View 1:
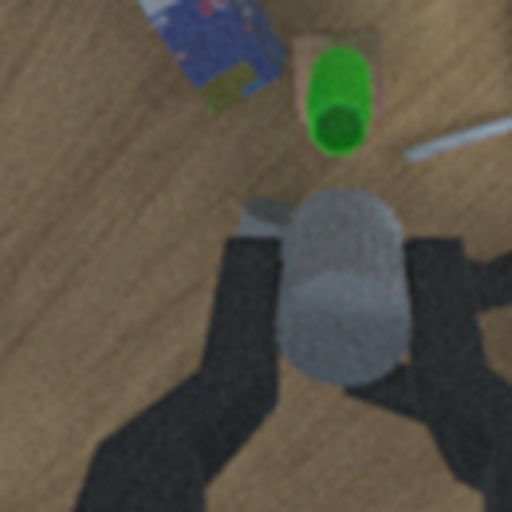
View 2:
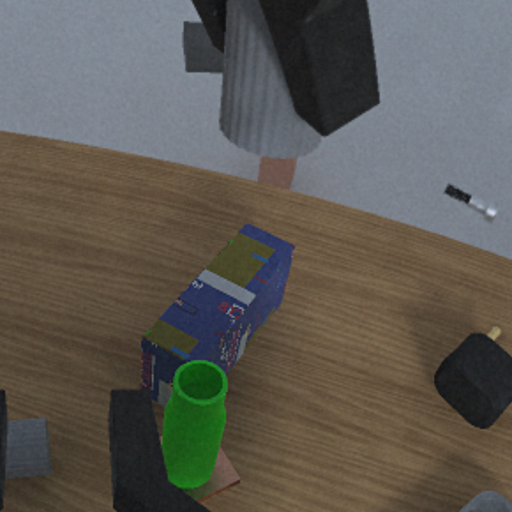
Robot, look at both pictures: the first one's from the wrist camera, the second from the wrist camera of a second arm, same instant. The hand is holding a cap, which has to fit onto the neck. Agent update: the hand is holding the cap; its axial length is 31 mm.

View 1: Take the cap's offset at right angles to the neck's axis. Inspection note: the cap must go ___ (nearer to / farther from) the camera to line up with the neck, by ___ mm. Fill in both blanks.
Farther from, 7.9 mm

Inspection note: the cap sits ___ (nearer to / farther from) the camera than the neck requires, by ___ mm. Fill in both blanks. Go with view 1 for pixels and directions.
Nearer to, 7.9 mm

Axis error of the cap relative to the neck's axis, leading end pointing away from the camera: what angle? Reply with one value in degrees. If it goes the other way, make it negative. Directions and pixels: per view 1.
0

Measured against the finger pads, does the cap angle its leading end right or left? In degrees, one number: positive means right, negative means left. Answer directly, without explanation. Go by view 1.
0

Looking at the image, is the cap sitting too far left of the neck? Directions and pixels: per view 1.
No

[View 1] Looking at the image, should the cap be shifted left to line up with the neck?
Yes
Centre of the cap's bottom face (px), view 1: (343, 239)
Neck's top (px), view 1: (338, 128)
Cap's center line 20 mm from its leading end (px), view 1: (343, 293)
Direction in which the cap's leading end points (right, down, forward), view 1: [-0.02, -0.41, 0.91]
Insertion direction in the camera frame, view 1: [-0.02, -0.41, 0.91]
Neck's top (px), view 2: (200, 381)
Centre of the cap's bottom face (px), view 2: (270, 129)
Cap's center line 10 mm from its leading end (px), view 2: (276, 86)
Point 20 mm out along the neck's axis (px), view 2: (207, 338)
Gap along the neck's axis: 83.8 mm
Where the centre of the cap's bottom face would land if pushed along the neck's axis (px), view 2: (226, 376)
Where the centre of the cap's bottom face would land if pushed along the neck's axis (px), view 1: (344, 101)
